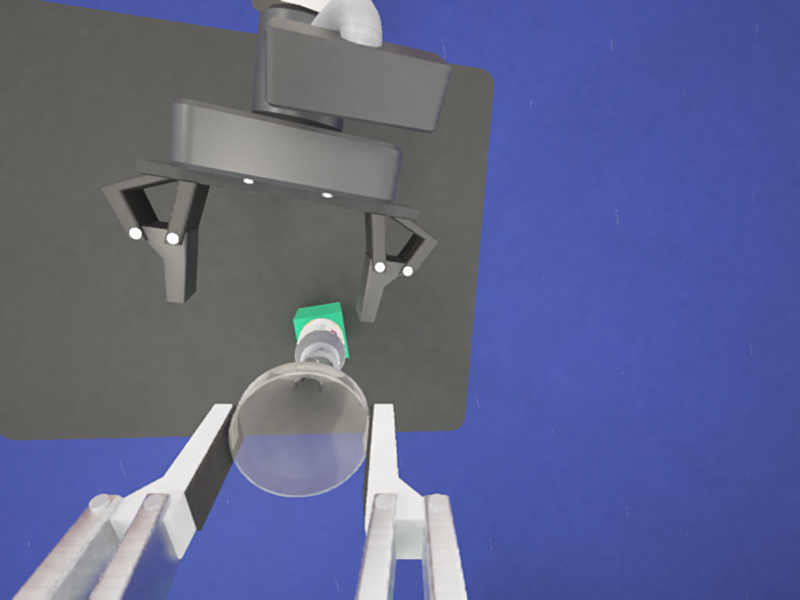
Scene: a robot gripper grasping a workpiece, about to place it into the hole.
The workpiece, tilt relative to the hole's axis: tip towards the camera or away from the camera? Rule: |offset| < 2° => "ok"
towards

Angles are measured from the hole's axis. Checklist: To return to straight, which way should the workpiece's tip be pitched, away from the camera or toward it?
The tip should be pitched 5° away from the camera.

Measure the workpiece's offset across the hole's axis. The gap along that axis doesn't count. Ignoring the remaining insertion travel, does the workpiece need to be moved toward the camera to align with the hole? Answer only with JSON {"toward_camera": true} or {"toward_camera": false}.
{"toward_camera": false}

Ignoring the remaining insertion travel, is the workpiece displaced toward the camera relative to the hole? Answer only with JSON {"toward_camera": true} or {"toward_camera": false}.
{"toward_camera": true}

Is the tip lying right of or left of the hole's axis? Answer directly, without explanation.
left

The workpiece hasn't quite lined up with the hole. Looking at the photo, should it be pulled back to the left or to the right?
It should be pulled back to the right.
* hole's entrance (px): (319, 370)
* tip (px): (310, 366)
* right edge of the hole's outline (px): (334, 371)
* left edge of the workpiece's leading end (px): (300, 366)
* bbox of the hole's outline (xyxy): [304, 356, 334, 384]
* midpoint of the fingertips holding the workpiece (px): (305, 421)
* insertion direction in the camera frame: [-0.17, -0.13, 0.98]
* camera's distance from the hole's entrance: 22.7 cm
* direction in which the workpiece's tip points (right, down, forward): [-0.17, -0.22, 0.96]
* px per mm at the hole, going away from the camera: 1.7
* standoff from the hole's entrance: 8 mm
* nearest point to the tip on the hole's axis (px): (319, 375)
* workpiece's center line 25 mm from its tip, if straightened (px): (308, 382)
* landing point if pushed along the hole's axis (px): (310, 362)
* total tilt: 5°
